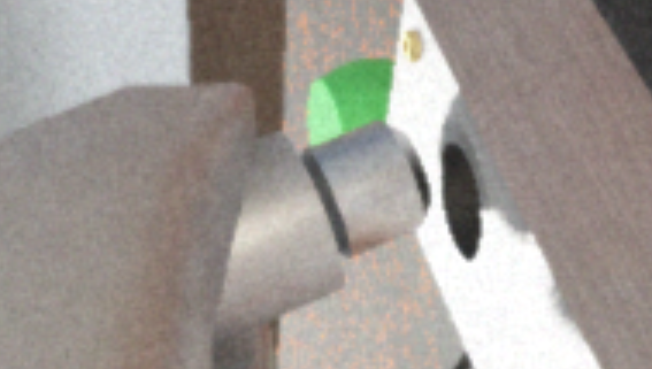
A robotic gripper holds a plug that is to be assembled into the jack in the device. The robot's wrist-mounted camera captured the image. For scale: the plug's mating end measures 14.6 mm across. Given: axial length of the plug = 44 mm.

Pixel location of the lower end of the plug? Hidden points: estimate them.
[415, 167]
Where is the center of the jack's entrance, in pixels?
[460, 202]
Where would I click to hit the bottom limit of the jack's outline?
[470, 261]
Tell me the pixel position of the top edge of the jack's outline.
[450, 142]
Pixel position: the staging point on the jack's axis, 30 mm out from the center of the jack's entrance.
[211, 246]
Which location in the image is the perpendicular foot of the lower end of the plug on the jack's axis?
[435, 206]
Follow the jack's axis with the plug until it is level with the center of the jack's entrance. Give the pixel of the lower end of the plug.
[439, 163]
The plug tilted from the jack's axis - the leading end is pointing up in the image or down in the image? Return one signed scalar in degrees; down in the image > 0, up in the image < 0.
-12
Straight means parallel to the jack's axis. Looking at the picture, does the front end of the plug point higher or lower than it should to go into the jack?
higher
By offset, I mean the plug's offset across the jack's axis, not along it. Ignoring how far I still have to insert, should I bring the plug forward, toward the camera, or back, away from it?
I should bring it forward.
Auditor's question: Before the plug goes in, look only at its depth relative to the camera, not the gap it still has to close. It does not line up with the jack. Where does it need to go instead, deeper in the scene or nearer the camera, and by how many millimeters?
Nearer the camera, 6 mm
